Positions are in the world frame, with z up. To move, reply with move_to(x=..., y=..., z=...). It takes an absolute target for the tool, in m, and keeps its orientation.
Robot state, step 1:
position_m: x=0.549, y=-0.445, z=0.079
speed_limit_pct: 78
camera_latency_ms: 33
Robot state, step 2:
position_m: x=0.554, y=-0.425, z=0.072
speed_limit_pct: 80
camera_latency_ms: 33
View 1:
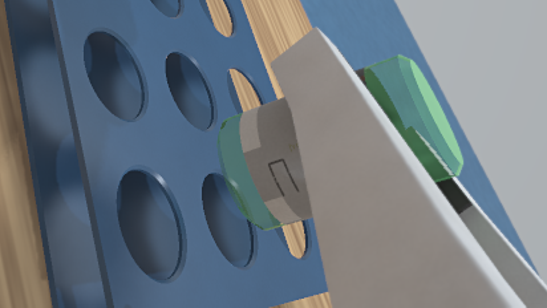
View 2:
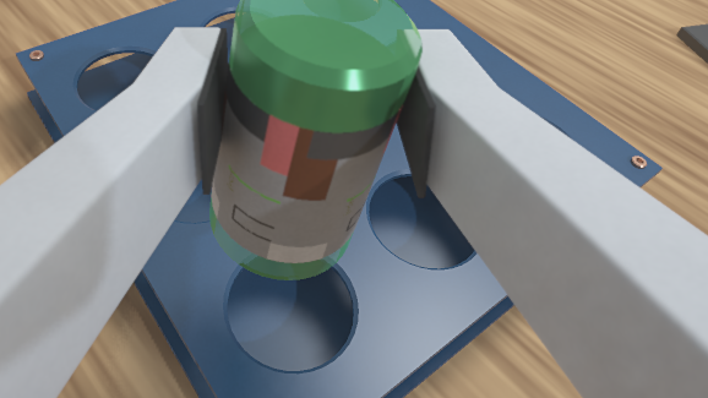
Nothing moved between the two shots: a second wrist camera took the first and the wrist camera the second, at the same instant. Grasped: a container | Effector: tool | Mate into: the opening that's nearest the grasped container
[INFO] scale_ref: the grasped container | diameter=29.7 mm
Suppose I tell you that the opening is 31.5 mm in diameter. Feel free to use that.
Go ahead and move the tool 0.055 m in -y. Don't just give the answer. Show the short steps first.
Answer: Now at x=0.554, y=-0.425, z=0.072
Move by x=0.000, y=-0.055, z=0.000
x: 0.554 + 0.000 = 0.554
y: -0.425 - 0.055 = -0.480
z: 0.072 + 0.000 = 0.072
Final answer: move_to(x=0.554, y=-0.480, z=0.072)
